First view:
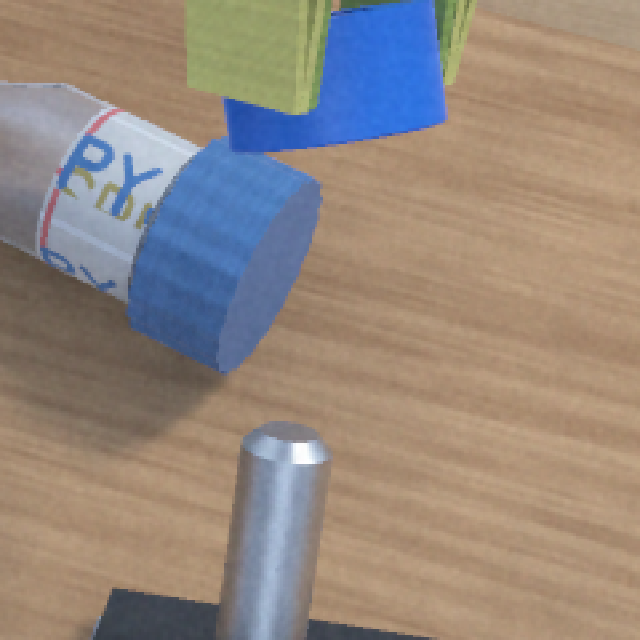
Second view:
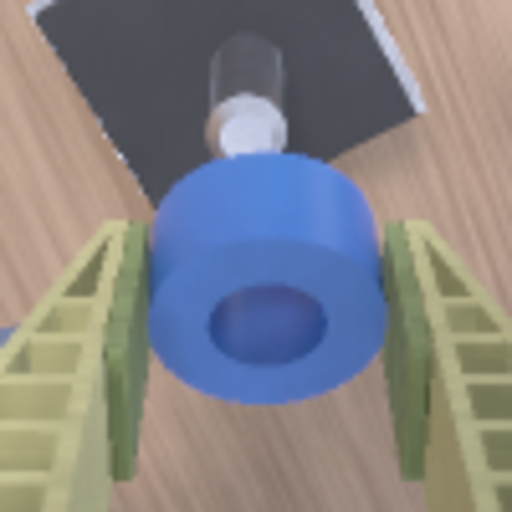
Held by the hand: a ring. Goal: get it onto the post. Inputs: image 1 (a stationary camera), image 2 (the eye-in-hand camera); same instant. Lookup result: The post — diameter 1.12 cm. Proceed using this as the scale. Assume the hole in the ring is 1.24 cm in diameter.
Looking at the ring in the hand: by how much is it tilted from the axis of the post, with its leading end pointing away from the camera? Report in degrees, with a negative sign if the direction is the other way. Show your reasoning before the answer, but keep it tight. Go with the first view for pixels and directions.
If it were straight, the ring would be seen about 78° from end-on
It's seen about 86° from end-on
Its tail end leans 86 - 78 = 8° further from the camera, so its leading end points nearer to the camera
=> -8
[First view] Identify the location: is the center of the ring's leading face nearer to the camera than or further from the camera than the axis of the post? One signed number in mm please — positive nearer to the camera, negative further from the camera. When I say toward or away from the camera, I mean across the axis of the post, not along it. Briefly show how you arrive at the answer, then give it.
The first view: leading end at (338, 136), post at (289, 431)
The second view: leading end at (263, 237), post at (246, 138)
Let g be the gap along the axis, d the offset away from the first view's camera, and s the offset to the right in the first view
s ≈ 0.7 mm
In the first view it looks 34.1 mm out along the axis: 0.94 g + 0.33 d = 34.1
In the second view it looks 2.1 mm across the axis (right is positive): -0.85 d - 0.53 s = 2.1
Solving: g = 37.3 mm, d = -2.9 mm
=> 2.9
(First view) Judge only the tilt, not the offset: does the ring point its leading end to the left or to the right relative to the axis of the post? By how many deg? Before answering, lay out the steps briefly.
Leading end at (338, 136)
10 mm back along its center line: (326, 48)
If it were straight, that would be at (350, 49)
The difference has a component of 24.1 px to the left
At about 8.87 px/mm, that's 24.1 / 8.87 = 2.7 mm
Its tail end leans asin(2.7 / 10) = 16° that way, so its leading end points to the right
=> Right, 16 degrees
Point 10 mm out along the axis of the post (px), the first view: (300, 353)
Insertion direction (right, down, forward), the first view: [-0.11, 0.93, 0.35]
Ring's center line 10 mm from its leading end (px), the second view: (266, 301)
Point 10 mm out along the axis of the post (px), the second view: (245, 165)
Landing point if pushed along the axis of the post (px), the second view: (262, 123)
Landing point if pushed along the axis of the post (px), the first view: (294, 440)
